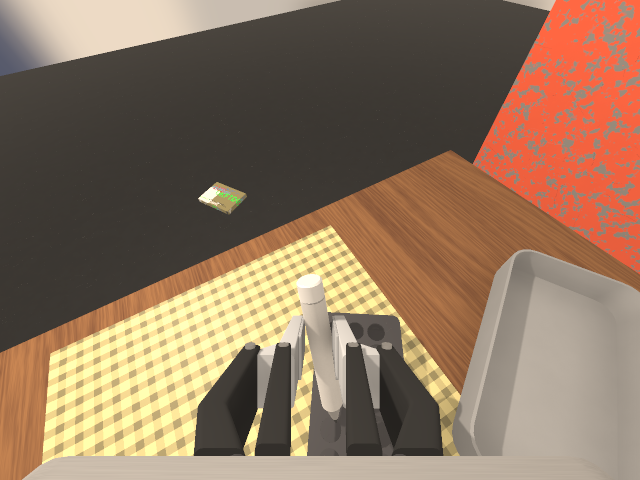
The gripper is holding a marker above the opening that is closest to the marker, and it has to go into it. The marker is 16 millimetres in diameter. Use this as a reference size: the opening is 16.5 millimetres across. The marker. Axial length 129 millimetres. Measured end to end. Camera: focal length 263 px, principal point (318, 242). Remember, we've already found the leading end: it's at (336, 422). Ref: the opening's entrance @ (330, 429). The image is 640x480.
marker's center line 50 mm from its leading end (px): (327, 375)
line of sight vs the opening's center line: 1°
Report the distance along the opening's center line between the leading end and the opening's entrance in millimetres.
Unclear when looking along the axis: about 0 to 18 mm. A side view would help.
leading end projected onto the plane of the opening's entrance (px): (336, 422)
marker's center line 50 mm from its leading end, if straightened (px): (336, 418)
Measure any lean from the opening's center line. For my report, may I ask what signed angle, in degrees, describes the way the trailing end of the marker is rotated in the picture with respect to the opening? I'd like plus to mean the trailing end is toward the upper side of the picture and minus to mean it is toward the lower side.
+32°
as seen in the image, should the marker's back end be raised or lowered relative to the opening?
it should be lowered.
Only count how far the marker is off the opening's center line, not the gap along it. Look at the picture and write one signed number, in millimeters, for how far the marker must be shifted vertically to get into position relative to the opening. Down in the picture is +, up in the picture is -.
+4.9 mm
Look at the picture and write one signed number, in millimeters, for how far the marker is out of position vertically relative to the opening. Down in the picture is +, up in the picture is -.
-4.9 mm
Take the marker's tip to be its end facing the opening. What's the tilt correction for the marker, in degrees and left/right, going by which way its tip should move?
6° left
